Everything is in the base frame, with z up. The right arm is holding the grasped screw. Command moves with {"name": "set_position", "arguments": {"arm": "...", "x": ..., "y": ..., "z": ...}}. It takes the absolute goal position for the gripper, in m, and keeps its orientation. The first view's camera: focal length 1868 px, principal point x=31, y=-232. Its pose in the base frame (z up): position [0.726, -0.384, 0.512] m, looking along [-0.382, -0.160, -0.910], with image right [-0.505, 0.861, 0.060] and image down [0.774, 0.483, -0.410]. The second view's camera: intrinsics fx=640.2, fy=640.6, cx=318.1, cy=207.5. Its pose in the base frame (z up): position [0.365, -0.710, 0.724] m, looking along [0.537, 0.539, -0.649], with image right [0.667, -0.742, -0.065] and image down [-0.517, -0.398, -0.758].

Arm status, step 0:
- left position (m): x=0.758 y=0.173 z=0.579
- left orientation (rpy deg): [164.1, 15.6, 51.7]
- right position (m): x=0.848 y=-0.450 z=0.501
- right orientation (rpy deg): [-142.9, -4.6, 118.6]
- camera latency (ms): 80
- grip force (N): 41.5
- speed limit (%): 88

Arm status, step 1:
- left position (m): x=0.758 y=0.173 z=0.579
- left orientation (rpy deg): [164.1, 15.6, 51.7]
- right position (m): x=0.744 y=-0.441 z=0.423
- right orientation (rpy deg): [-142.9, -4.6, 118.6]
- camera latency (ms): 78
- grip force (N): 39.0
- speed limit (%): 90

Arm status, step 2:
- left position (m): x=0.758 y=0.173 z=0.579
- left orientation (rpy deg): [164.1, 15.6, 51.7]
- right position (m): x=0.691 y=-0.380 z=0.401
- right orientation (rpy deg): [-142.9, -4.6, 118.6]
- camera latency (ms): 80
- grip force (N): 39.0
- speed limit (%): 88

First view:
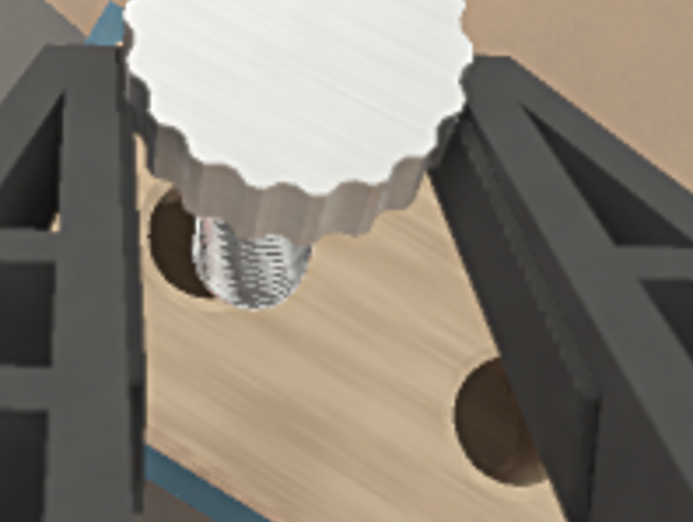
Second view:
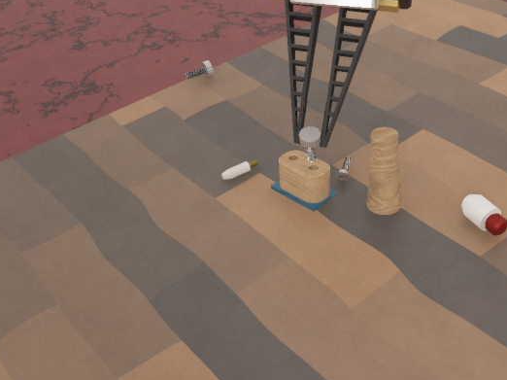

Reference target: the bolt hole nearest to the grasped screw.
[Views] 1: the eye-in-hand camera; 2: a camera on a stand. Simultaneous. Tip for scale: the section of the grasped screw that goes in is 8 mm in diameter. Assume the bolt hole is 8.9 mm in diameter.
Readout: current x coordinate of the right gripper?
0.691 m
